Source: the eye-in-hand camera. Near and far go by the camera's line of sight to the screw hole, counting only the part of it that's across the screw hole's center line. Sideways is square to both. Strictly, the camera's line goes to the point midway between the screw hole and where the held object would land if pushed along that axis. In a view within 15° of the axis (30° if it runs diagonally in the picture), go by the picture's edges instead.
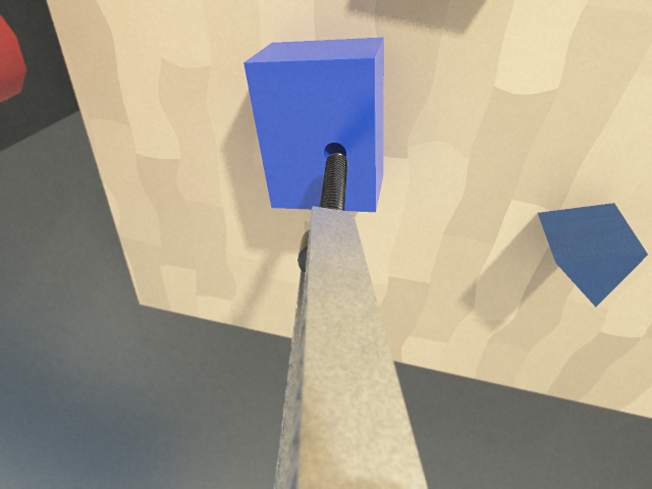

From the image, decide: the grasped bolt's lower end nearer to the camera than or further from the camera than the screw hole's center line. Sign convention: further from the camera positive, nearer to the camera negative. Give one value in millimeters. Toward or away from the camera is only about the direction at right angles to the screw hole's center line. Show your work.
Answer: Tip at (336, 162), screw hole at (335, 153)
Gap along the axis ≈ 10.7 mm
Pushed straight in, it lands at (341, 151)
Its miss has a component of 3.7 px nearer to the camera
Scale that way ≈ 1.95 px/mm
Offset = 3.7 / 1.95 = 1.9 mm
Answer: -1.9
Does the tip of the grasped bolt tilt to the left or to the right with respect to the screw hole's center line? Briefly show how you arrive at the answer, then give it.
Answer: Tip at (336, 162)
30 mm back along its center line: (332, 202)
If it were straight, that would be at (322, 196)
The difference has a component of 11.4 px to the right
At about 2.56 px/mm, that's 11.4 / 2.56 = 4.5 mm
Its back end leans asin(4.5 / 30) = 9° that way, so its tip points to the left
Answer: left
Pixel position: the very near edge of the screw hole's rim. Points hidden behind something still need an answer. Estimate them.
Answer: (339, 143)
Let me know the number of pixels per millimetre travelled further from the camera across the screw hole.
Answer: 1.9
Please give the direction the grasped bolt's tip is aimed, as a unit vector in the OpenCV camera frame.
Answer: [0.08, -0.68, 0.73]
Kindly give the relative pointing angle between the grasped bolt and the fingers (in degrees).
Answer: 5 degrees
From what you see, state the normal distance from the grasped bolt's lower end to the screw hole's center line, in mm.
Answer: 3.0 mm
